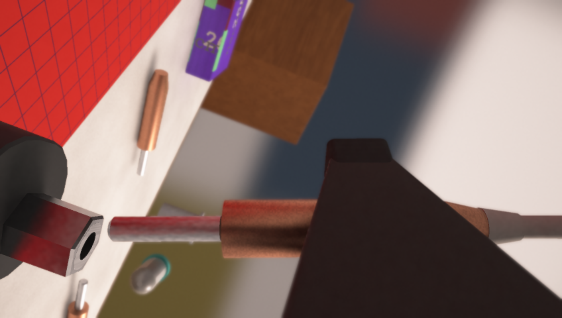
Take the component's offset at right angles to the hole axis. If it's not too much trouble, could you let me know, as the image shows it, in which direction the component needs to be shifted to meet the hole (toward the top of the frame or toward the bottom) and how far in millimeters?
Toward the bottom of the frame, 3.5 mm

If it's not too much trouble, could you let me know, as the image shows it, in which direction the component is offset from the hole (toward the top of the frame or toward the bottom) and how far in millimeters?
Toward the top of the frame, 3.5 mm

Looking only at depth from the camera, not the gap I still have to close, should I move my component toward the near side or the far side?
Toward the near side.

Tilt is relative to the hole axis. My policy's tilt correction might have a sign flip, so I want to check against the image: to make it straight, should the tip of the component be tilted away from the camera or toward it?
The tip should be tilted toward the camera.

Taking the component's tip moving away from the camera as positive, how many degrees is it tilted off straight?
9°

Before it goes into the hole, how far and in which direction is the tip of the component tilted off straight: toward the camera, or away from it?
9° away from the camera

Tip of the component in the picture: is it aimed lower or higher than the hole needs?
lower

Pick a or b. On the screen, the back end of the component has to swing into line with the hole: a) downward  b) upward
a

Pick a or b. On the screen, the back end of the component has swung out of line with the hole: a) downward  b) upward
b
